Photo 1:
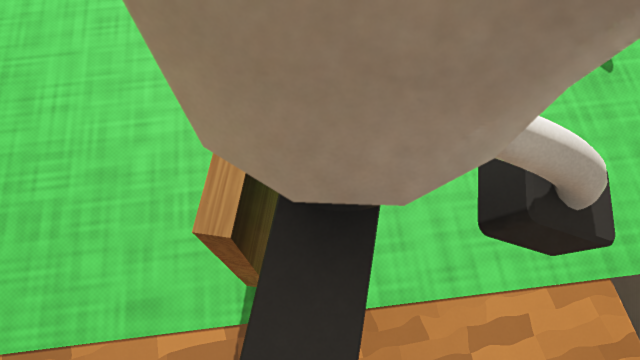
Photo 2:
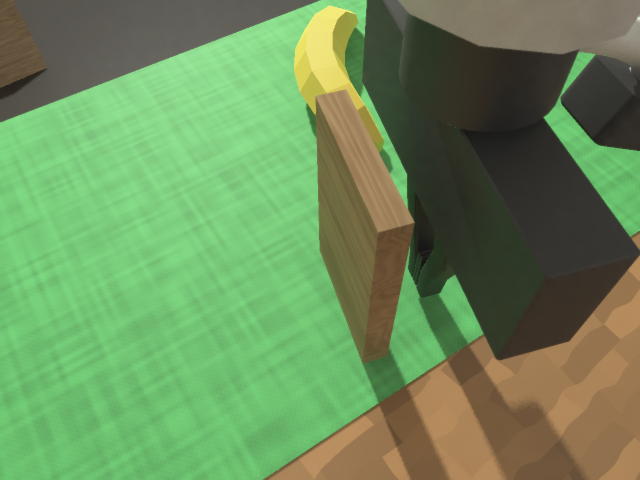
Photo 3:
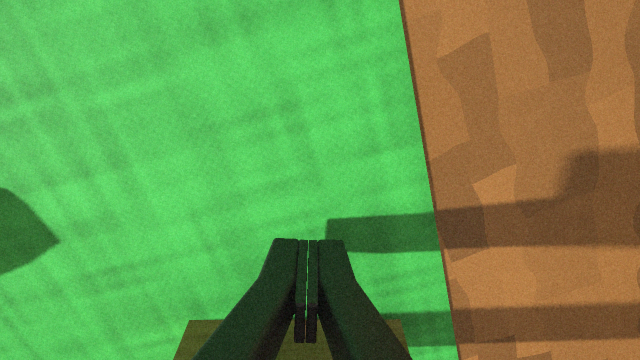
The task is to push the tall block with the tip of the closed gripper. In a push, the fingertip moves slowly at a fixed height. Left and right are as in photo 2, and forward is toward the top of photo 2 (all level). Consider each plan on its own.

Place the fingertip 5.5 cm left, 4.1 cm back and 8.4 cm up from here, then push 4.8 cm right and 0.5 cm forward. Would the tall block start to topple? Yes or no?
Yes

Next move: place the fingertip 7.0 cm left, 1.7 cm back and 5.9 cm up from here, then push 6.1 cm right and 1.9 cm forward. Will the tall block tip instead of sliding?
Yes

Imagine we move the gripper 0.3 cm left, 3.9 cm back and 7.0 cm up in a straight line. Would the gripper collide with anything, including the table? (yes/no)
no

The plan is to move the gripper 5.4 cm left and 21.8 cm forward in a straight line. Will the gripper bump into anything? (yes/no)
yes
